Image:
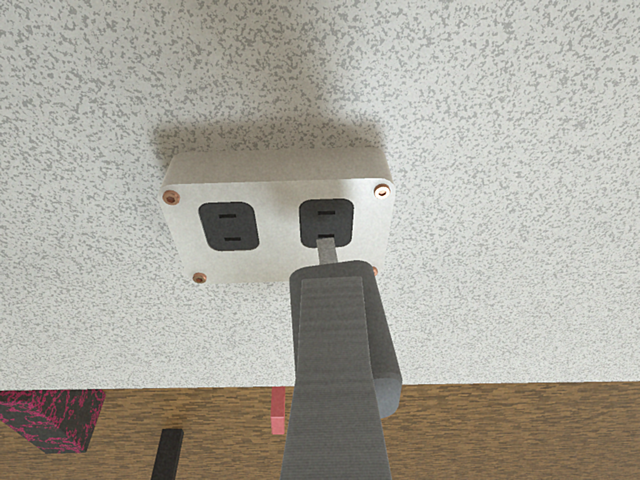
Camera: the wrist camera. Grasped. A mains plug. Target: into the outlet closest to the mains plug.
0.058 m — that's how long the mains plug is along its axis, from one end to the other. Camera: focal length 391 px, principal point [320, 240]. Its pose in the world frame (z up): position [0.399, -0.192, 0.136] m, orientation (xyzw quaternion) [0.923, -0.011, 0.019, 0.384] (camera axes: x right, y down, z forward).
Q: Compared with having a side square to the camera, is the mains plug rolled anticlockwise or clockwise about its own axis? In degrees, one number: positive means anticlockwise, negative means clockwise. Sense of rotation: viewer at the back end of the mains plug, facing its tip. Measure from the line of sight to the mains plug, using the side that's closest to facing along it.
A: -2

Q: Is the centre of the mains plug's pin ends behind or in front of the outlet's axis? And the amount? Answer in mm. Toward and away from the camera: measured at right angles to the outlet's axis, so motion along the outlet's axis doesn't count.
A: in front, 1 mm

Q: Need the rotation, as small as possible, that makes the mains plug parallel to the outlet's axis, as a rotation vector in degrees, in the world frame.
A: [0, -4, 0]

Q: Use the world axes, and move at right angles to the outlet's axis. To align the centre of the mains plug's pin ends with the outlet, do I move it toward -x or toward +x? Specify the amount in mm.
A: +x, 1 mm

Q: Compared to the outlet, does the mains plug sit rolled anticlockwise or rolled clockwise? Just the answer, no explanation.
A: anticlockwise
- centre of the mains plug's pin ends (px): [326, 251]
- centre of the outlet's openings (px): [326, 224]
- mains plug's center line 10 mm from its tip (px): [329, 271]
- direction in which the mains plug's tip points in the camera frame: [-0.11, -0.70, 0.70]
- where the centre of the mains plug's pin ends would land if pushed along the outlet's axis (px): [324, 223]
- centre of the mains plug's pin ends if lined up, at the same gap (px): [328, 252]
